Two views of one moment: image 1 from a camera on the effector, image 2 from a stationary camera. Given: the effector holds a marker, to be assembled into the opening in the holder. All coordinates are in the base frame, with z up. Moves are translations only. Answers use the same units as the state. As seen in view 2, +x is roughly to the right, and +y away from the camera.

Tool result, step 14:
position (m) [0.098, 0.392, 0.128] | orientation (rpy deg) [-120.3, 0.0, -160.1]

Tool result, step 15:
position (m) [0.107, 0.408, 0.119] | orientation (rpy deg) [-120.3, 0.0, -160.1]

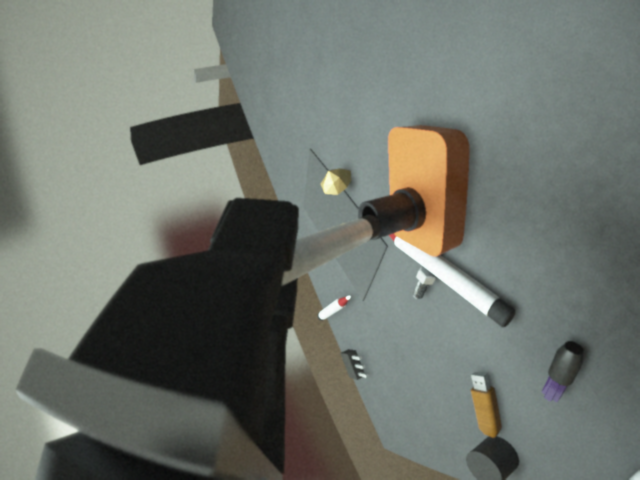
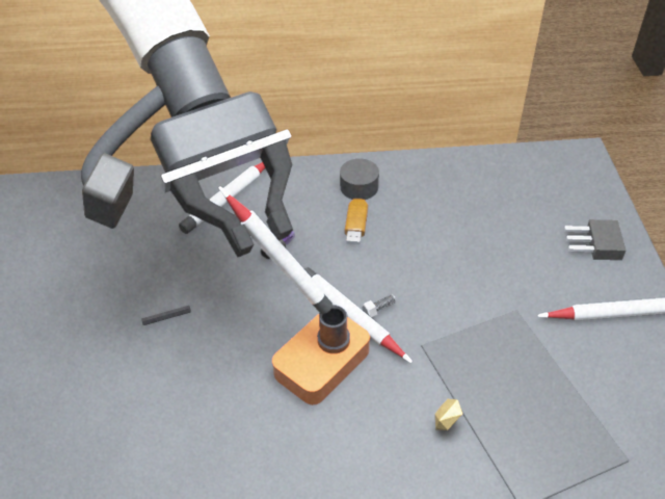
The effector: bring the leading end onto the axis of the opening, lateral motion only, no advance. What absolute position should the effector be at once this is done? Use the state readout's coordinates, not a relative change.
[0.111, 0.403, 0.119]

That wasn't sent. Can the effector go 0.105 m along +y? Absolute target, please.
[0.107, 0.513, 0.119]
